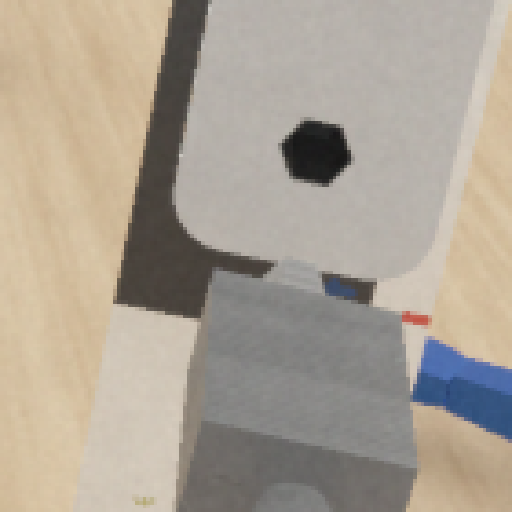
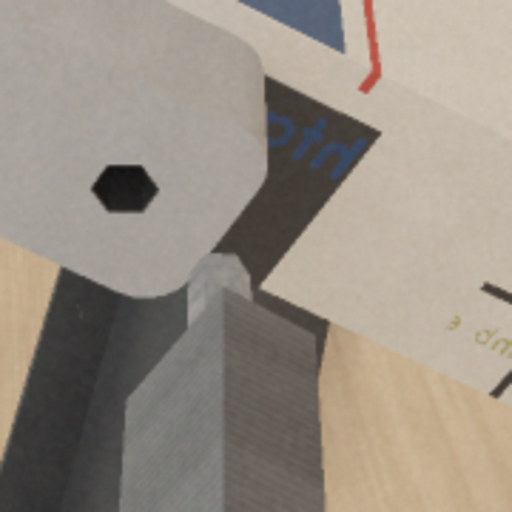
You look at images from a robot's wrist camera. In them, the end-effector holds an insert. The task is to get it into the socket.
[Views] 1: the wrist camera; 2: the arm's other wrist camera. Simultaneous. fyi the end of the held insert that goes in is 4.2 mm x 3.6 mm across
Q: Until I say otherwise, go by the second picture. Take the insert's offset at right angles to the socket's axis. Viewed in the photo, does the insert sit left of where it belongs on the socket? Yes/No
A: No
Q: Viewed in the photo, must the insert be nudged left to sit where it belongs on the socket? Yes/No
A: Yes
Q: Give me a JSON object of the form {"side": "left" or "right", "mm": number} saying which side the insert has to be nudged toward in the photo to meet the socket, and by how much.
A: {"side": "left", "mm": 6.6}
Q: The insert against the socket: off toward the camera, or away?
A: away
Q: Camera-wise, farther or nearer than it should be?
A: Farther
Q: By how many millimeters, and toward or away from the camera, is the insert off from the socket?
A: 3.4 mm away from the camera.
